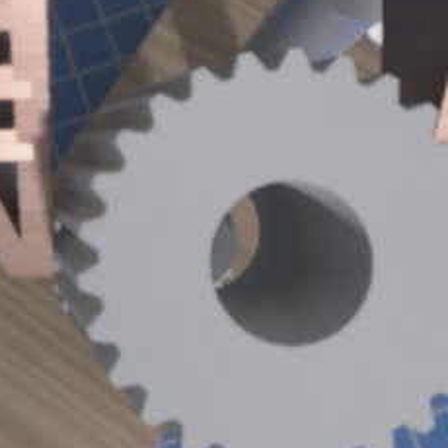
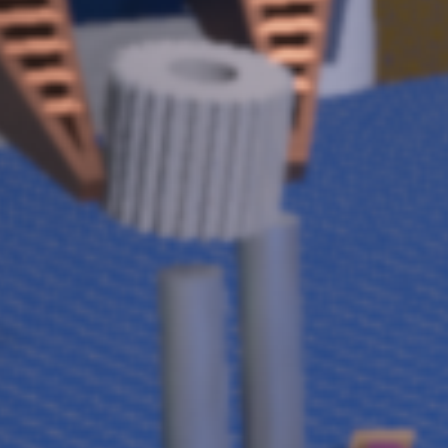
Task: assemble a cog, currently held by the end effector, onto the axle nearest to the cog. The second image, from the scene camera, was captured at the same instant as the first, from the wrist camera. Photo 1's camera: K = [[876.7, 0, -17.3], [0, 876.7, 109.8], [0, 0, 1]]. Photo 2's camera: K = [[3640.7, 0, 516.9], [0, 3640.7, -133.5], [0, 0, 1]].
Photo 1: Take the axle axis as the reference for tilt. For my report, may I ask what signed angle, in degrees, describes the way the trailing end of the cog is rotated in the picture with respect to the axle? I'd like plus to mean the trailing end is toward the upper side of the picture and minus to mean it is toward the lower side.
-10°

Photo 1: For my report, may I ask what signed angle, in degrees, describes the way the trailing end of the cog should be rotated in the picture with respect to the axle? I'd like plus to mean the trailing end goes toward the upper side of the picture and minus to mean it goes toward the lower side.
+10°

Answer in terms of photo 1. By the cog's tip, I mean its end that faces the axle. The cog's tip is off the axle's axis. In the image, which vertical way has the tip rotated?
Up

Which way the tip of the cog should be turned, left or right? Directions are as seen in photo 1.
It should be turned to the right.

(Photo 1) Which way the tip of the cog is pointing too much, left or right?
It points too much to the left.

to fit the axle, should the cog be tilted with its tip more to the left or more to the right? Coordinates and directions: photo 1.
right
